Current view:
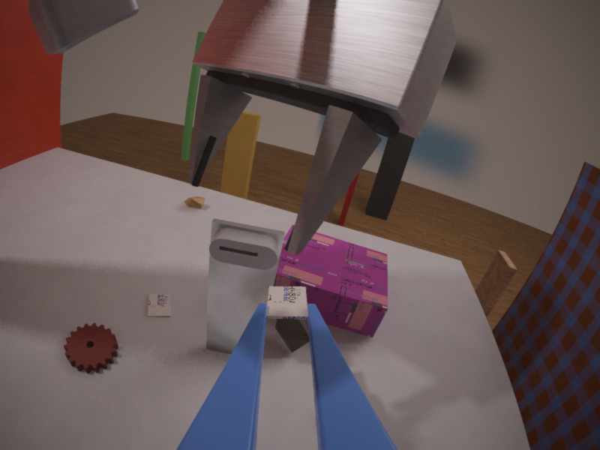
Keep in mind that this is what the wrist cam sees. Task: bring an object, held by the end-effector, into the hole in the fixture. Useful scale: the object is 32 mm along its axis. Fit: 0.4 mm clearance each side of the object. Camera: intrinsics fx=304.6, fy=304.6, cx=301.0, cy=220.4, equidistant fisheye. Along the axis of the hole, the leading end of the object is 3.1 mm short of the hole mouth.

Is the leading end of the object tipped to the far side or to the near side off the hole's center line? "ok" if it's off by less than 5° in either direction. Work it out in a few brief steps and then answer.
Leading end at (287, 287)
30 mm back along its center line: (287, 315)
If it were straight, that would be at (286, 320)
The difference has a component of 4.5 px to the near side
At about 1.19 px/mm, that's 4.5 / 1.19 = 3.8 mm
Its back end leans asin(3.8 / 30) = 7° that way, so its leading end points to the far side
Answer: far side

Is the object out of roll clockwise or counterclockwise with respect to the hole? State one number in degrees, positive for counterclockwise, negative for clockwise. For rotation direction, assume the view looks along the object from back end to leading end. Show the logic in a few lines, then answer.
Across its leading end, its midline runs from (269, 287) to (305, 287)
Matched to the hole, that would run from (269, 284) to (305, 290)
So it's rolled about 10° counterclockwise
Answer: 10

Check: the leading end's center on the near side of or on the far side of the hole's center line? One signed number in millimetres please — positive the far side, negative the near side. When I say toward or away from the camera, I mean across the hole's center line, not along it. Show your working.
Leading end at (287, 287), hole at (238, 251)
Gap along the axis ≈ 3.1 mm
Pushed straight in, it lands at (287, 284)
Its miss has a component of 25.0 px to the far side
Scale that way ≈ 1.23 px/mm
Offset = 25.0 / 1.23 = 20.3 mm
Answer: 20.3

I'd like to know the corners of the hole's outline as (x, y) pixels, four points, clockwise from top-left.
(219, 246), (257, 253), (257, 257), (219, 250)

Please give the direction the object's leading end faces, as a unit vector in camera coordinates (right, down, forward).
[-0.04, -0.35, 0.94]

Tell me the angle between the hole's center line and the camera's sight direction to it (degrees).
35°

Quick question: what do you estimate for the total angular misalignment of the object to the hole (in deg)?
7°
